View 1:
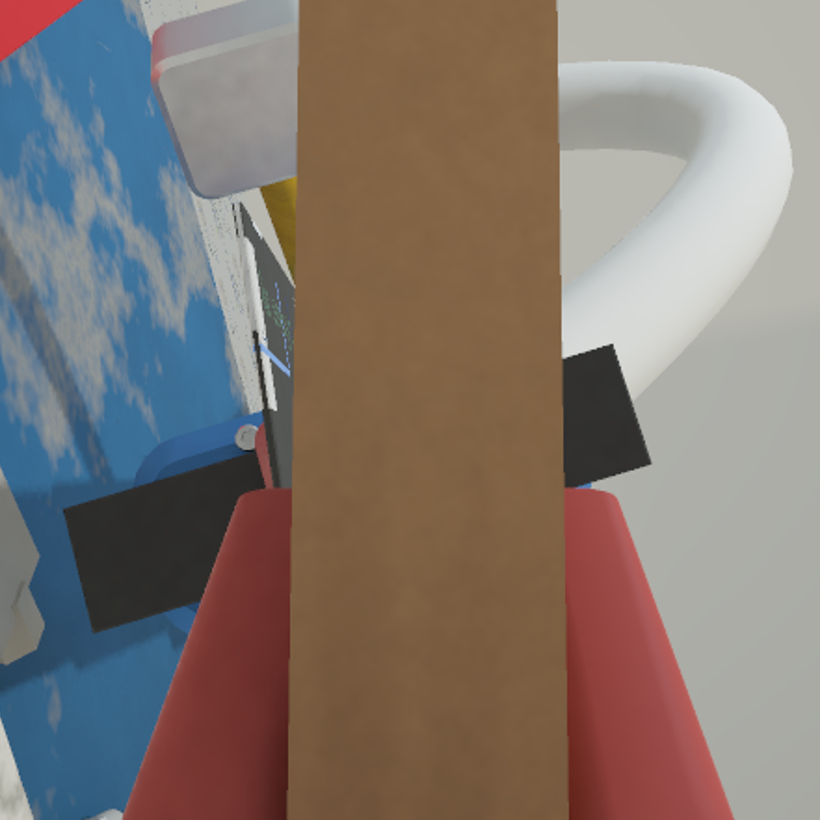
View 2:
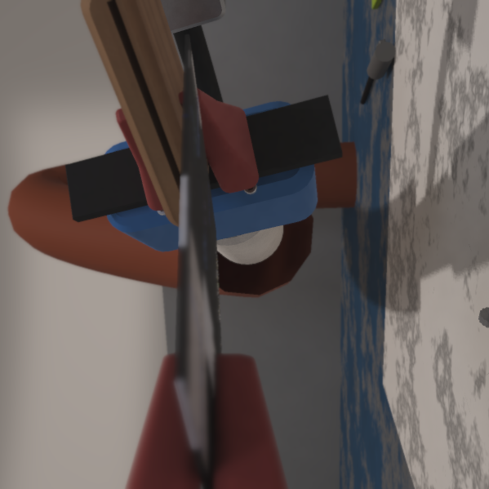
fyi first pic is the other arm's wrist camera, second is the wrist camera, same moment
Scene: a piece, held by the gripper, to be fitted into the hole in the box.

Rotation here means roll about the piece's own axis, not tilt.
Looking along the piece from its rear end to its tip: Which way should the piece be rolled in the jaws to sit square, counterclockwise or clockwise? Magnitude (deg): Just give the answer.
7° clockwise

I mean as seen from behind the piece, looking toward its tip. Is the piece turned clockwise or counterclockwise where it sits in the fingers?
Counterclockwise
